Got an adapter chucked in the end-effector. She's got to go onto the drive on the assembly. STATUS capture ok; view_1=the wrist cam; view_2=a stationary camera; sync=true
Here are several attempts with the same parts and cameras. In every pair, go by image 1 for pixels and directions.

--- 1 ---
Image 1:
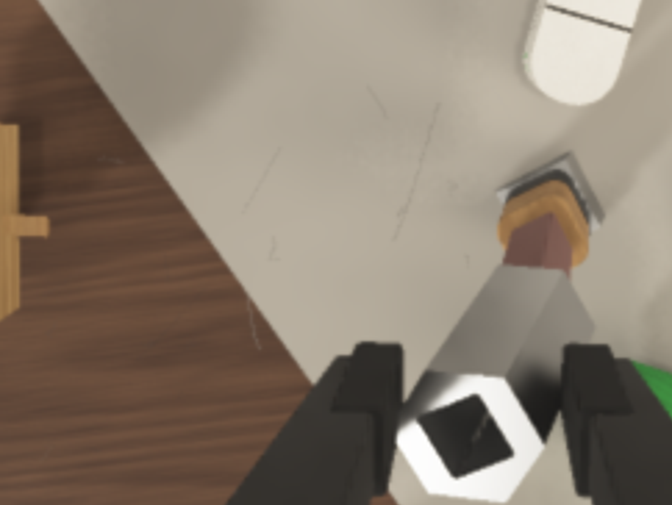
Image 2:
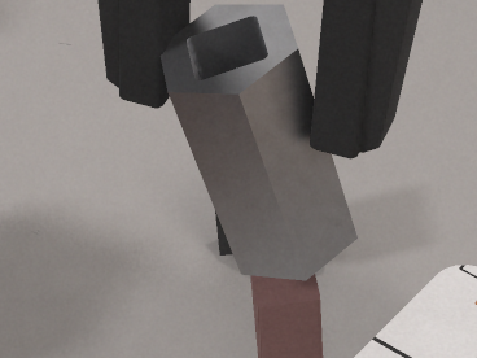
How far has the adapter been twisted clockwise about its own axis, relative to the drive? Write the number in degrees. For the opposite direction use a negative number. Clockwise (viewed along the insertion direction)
-2
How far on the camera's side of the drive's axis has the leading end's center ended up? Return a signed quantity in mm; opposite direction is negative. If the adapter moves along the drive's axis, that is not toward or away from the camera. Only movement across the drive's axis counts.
2.1
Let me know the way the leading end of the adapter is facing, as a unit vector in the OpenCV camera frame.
[0.26, -0.34, 0.90]

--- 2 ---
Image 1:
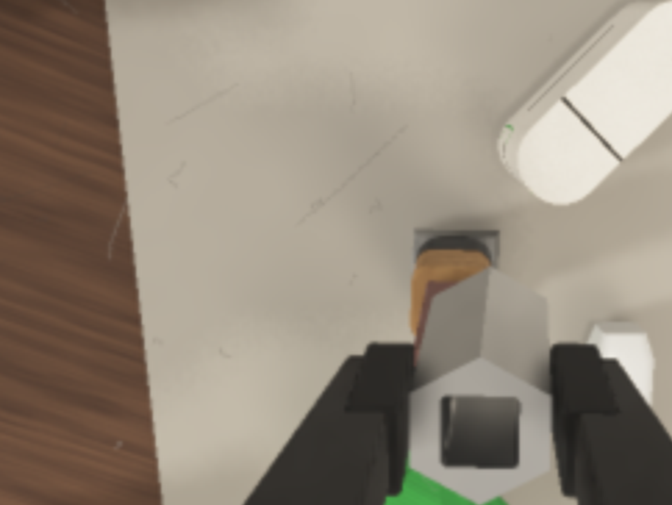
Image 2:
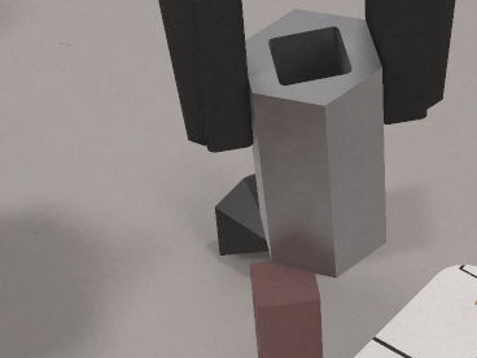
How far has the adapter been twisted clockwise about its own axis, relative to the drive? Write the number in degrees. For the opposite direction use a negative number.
-2
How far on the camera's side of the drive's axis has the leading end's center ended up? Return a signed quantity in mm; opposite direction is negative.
9.0
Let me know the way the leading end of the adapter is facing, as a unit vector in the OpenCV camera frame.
[0.03, -0.28, 0.96]

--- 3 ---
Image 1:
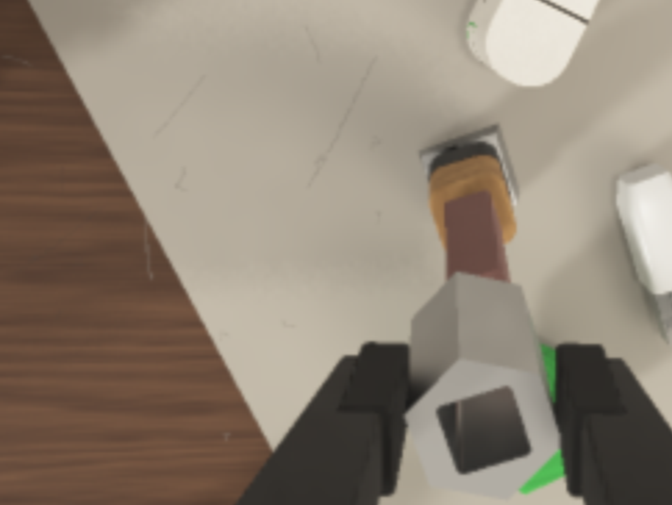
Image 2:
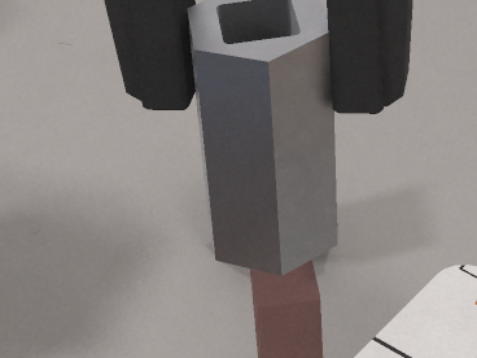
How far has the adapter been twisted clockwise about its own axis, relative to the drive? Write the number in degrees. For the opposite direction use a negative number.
0
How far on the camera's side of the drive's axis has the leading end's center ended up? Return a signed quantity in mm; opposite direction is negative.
-0.3
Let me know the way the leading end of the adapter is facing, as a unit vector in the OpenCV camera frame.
[-0.04, -0.27, 0.96]

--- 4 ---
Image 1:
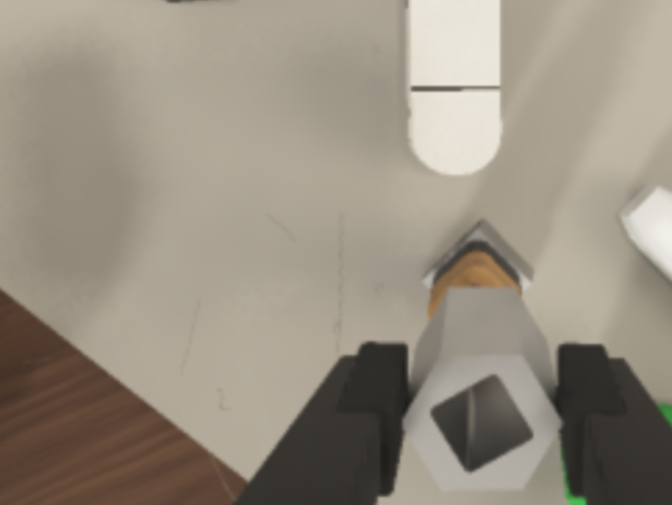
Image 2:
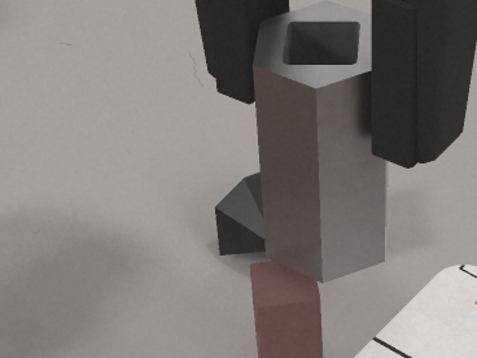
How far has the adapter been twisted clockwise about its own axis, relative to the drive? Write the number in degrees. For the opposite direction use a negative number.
13
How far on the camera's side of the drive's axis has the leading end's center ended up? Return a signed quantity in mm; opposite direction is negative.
9.0
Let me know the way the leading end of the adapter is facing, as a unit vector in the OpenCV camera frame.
[-0.01, -0.19, 0.98]

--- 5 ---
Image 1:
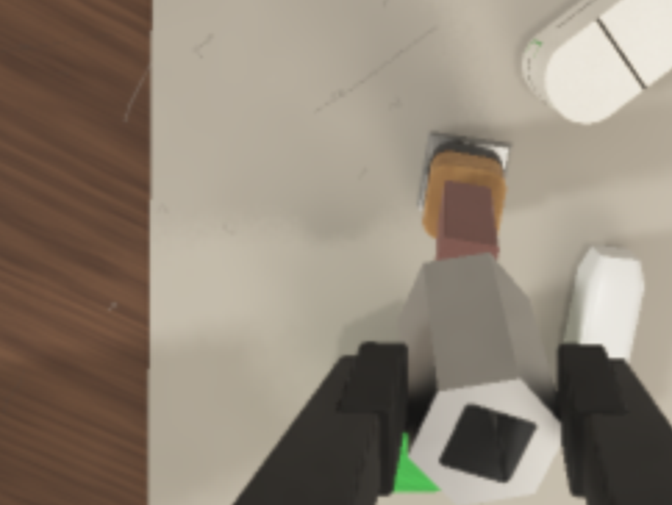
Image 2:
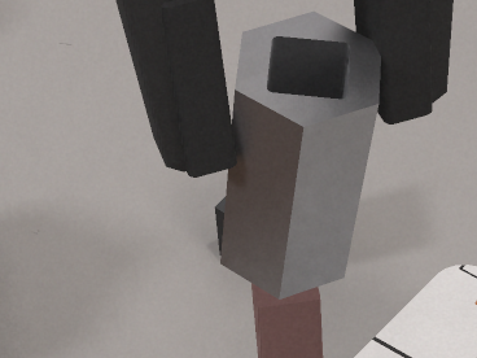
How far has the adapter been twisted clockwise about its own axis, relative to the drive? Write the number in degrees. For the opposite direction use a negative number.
12
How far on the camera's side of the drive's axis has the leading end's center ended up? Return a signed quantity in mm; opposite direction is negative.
-3.0
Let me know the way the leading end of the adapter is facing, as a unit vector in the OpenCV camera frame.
[-0.11, -0.42, 0.90]

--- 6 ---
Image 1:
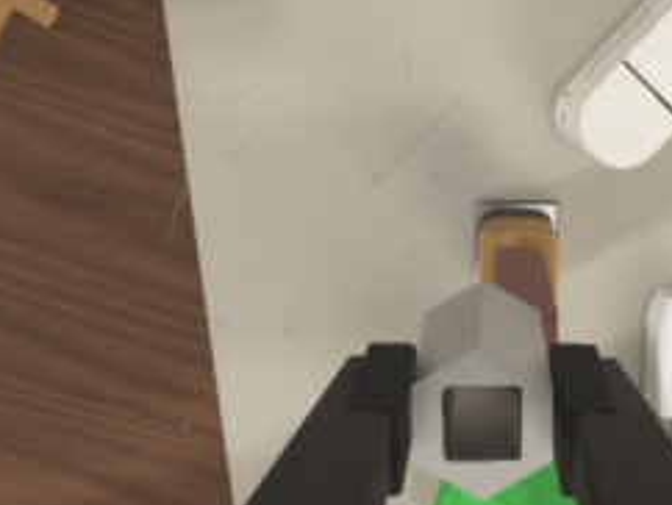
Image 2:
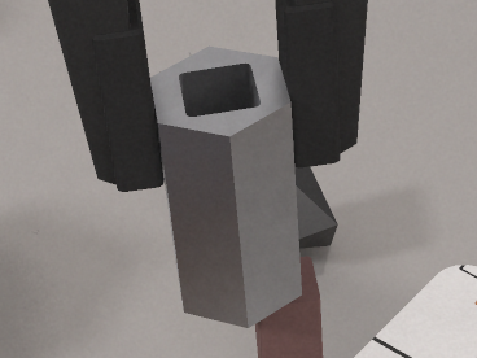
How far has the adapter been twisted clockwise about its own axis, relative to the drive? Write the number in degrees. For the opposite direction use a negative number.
-2
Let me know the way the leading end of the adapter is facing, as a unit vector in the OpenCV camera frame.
[-0.01, -0.19, 0.98]
